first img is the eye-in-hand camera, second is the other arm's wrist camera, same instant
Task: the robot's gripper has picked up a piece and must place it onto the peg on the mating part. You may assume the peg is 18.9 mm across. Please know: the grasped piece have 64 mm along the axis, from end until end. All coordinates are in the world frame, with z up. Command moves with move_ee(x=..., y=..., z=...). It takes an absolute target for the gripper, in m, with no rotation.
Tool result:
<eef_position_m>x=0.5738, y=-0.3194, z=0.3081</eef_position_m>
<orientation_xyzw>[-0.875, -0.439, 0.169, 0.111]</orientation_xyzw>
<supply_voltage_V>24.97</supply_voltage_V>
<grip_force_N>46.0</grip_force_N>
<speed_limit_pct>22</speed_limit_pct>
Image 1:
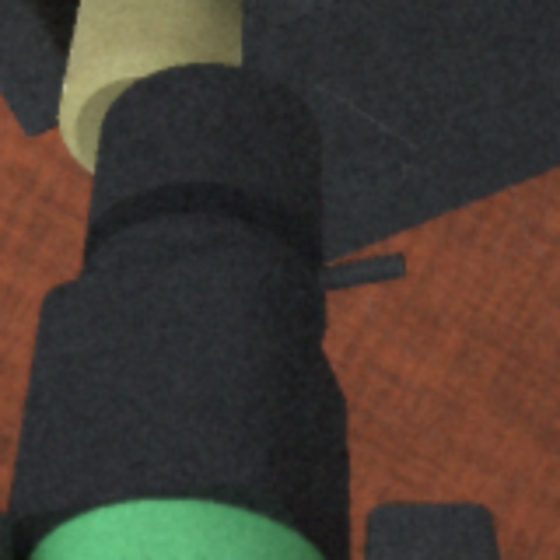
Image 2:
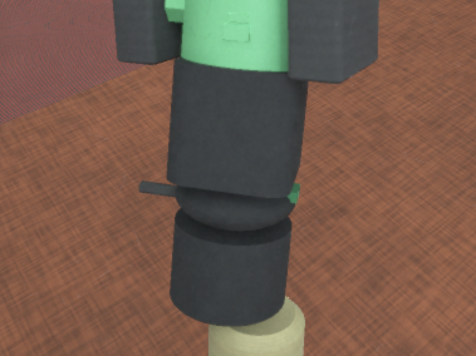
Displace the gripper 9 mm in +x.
move_ee(x=0.5828, y=-0.3194, z=0.3081)
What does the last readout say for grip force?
46.0 N
